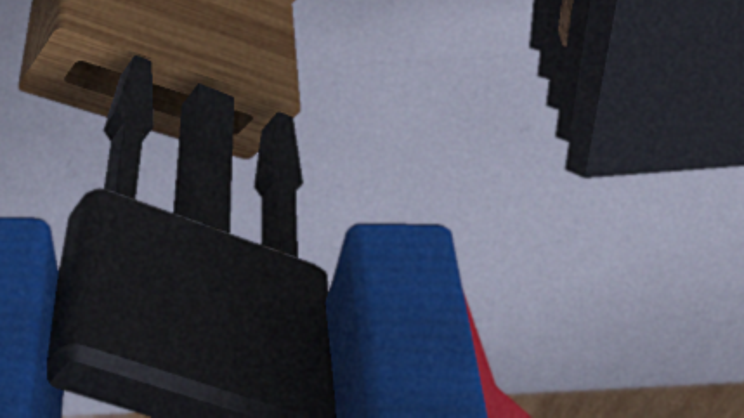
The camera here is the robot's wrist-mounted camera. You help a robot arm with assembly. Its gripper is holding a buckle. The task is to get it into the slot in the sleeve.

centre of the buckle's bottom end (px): (207, 97)
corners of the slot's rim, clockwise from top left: (77, 59), (255, 116), (236, 135), (61, 81)
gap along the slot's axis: 1.8 mm
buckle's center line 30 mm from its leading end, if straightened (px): (208, 350)
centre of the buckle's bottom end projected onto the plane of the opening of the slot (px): (207, 85)
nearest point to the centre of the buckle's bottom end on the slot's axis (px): (159, 111)

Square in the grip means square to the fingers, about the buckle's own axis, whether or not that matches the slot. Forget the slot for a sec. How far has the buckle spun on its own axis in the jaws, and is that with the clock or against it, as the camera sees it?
26 degrees with the clock

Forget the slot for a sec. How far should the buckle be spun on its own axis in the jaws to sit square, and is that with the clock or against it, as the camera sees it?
26 degrees against the clock

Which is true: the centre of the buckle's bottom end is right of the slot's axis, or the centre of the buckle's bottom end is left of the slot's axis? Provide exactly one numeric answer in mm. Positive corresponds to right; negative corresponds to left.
5.7

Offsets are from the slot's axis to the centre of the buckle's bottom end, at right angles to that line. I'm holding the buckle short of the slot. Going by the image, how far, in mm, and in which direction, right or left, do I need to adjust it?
5.7 mm, left

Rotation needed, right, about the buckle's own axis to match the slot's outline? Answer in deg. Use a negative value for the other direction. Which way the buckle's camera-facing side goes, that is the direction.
1

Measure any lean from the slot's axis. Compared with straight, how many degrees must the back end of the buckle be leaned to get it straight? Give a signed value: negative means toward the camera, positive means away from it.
+6°

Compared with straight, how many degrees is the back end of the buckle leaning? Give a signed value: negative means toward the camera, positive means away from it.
-6°

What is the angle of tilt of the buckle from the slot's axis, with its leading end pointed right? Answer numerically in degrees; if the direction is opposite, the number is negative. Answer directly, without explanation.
3

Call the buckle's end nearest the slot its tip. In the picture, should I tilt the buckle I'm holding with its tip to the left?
Yes

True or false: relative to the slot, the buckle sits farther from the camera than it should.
False

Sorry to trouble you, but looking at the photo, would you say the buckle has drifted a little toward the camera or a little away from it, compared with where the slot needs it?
toward
